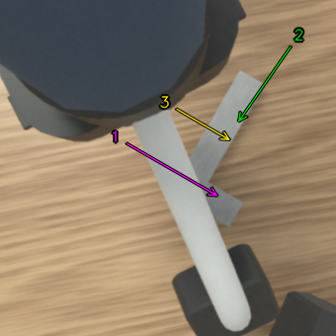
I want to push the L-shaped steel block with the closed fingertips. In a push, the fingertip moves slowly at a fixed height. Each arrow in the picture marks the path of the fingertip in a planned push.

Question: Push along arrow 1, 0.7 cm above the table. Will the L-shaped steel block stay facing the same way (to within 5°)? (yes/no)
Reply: no
